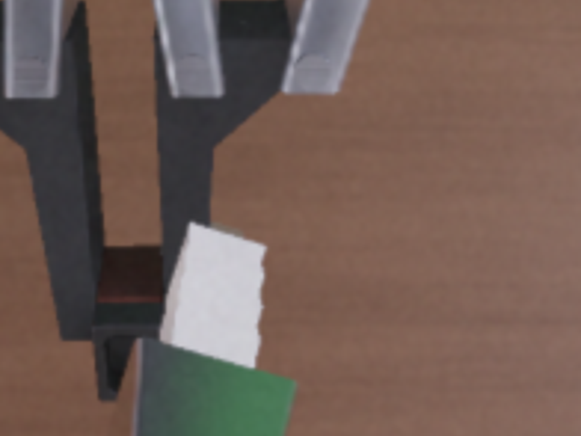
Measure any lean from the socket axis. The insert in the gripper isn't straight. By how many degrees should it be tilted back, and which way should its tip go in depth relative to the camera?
2°, tip toward the camera

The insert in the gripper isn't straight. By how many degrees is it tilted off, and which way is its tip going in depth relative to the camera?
2°, tip away from the camera

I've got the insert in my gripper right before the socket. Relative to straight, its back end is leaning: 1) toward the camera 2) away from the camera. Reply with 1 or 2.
1

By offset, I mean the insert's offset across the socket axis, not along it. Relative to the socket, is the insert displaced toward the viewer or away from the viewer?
Toward the viewer

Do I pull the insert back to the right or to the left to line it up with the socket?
left

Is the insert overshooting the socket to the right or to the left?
right

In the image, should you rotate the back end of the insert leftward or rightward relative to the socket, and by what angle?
Rightward, 3°

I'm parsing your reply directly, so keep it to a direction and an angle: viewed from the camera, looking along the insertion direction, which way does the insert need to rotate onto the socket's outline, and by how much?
counterclockwise 18°

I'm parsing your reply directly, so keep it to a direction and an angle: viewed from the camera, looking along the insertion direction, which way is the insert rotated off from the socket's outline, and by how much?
clockwise 18°
